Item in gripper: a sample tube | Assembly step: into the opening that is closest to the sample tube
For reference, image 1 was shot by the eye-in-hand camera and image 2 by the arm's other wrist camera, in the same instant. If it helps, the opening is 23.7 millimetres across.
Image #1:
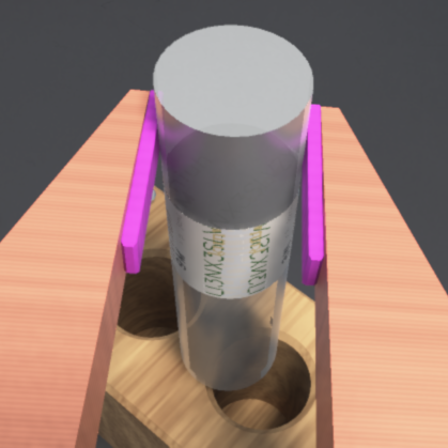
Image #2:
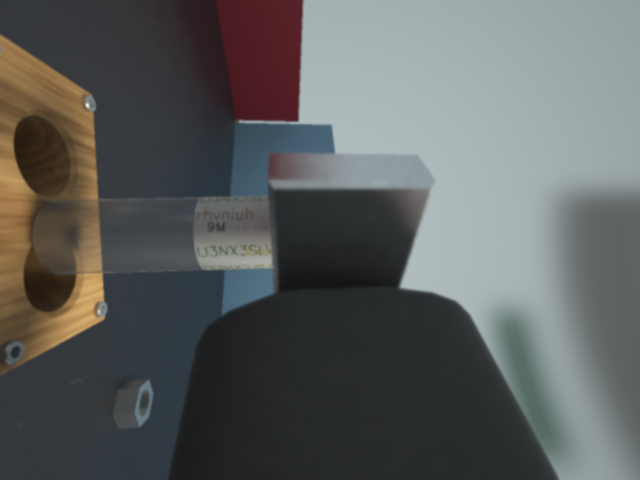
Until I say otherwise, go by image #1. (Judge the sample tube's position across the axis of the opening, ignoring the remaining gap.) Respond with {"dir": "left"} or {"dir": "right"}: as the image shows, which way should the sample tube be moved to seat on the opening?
{"dir": "right"}

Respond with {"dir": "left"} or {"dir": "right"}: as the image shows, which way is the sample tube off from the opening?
{"dir": "left"}

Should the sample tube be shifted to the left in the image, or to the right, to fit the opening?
It should be shifted to the right.

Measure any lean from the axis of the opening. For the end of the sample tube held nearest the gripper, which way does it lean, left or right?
left

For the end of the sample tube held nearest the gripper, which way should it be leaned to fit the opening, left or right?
right

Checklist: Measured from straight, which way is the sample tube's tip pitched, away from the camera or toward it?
The tip is pitched 2° away from the camera.

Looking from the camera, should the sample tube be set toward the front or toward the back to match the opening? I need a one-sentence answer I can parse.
It should be set toward the front.
